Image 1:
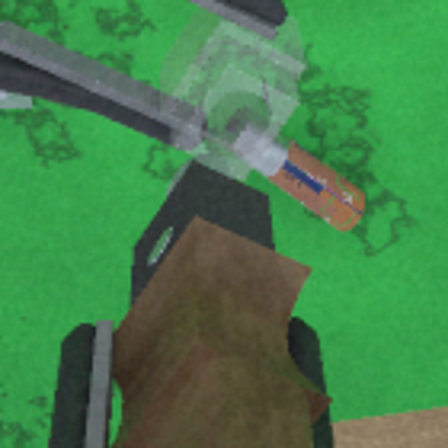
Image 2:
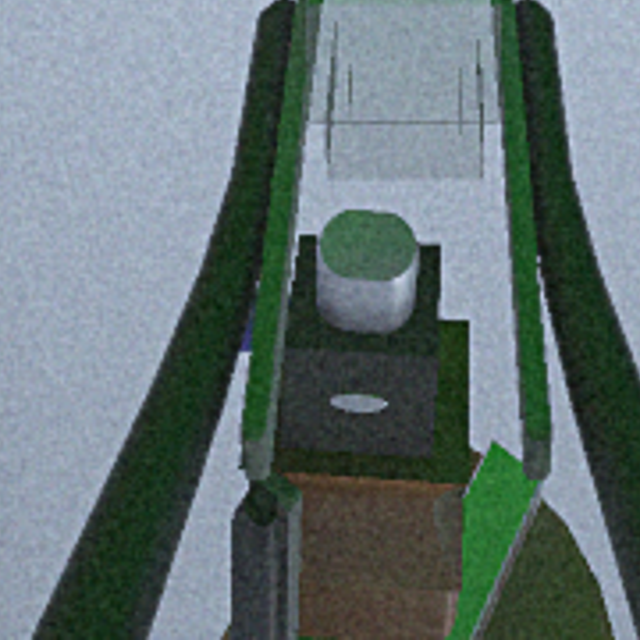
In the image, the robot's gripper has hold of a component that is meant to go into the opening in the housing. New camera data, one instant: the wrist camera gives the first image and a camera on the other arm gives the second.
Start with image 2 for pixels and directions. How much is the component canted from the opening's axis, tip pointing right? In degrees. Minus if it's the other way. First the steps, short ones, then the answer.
Tip at (368, 244)
30 mm back along its center line: (358, 448)
If it were straight, that would be at (371, 459)
The difference has a component of 13.2 px left
At about 8.93 px/mm, that's 13.2 / 8.93 = 1.5 mm
Its rear end leans asin(1.5 / 30) = 3° that way, so its tip points right
=> 3

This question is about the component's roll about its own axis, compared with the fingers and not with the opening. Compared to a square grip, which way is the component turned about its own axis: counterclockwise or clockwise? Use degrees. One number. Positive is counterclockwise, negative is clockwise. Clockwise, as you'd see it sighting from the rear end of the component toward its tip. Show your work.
Across its tip, its midline runs from (320, 240) to (415, 247)
Square in the fingers, that would run from (330, 216) to (407, 272)
So it's rolled about 31° clockwise
=> -31

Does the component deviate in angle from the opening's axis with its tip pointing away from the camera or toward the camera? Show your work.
Tip at (368, 244)
30 mm back along its center line: (358, 448)
If it were straight, that would be at (371, 459)
The difference has a component of 10.8 px away from the camera
At about 10.61 px/mm, that's 10.8 / 10.61 = 1.0 mm
Its rear end leans asin(1.0 / 30) = 2° that way, so its tip points toward the camera
=> Toward

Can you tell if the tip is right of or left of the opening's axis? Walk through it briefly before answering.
Tip at (368, 244), opening at (405, 126)
Gap along the axis ≈ 10.8 mm
Pushed straight in, it lands at (366, 161)
Its miss has a component of 39.4 px left
Scale that way ≈ 9.48 px/mm
Offset = 39.4 / 9.48 = 4.2 mm
=> Left

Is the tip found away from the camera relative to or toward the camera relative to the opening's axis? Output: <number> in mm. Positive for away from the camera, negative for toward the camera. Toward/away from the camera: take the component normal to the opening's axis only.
-3.8
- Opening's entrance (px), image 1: (235, 125)
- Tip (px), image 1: (199, 182)
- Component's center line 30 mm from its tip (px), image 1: (203, 384)
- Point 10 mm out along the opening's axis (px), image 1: (239, 170)
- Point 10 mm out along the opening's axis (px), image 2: (406, 202)
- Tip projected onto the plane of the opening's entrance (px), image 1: (198, 133)
